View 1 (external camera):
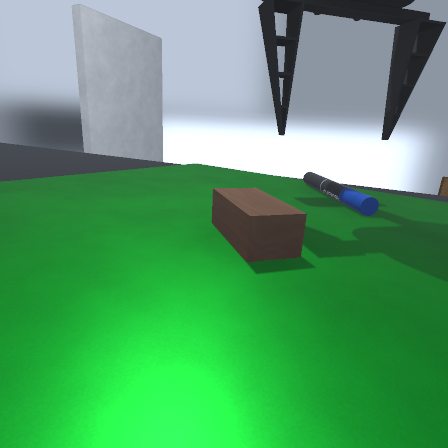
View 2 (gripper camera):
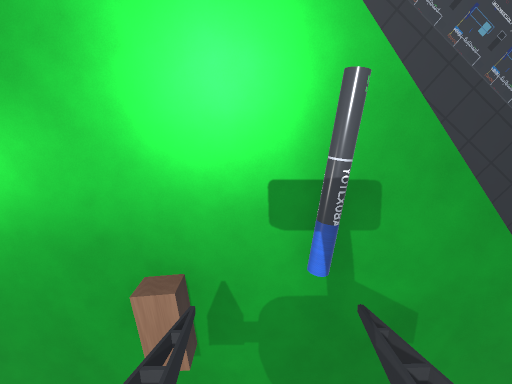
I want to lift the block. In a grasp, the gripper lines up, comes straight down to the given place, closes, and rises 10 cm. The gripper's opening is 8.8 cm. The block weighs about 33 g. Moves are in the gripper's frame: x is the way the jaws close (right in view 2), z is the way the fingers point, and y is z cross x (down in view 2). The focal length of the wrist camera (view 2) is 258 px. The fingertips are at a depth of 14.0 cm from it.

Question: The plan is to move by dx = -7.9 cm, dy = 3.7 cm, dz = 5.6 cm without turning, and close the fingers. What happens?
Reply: It's held firmly, and lifts cleanly.

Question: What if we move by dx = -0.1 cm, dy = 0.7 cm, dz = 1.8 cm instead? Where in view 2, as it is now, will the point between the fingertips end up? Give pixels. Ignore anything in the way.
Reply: (271, 299)

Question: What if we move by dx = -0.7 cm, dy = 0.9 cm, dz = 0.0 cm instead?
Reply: (263, 322)

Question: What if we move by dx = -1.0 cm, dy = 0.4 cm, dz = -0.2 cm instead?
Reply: (257, 318)

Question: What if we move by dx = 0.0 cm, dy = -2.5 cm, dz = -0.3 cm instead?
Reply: (276, 270)

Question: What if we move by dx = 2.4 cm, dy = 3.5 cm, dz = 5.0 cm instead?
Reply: (303, 302)

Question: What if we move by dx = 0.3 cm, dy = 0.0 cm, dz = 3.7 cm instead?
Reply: (276, 271)
